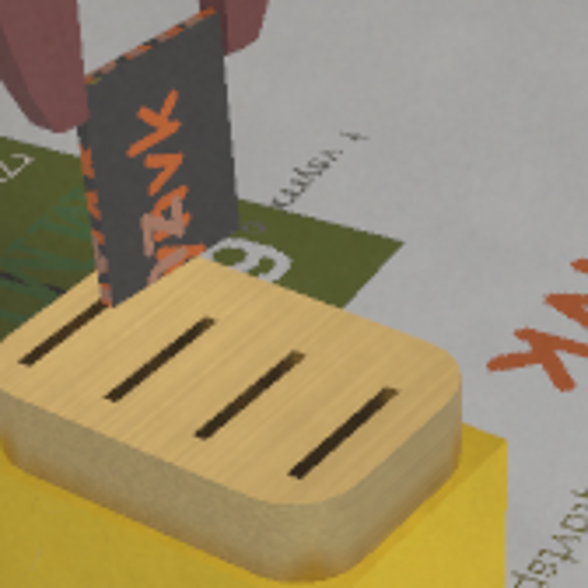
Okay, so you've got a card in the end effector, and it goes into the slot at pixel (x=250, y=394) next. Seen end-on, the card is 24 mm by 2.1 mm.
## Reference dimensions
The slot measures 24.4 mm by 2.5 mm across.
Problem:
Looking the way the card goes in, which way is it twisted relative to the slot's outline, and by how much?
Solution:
Clockwise, 7°
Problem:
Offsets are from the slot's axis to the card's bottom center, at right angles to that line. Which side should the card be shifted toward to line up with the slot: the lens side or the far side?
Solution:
the far side
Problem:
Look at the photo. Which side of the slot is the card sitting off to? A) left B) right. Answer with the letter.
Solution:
A
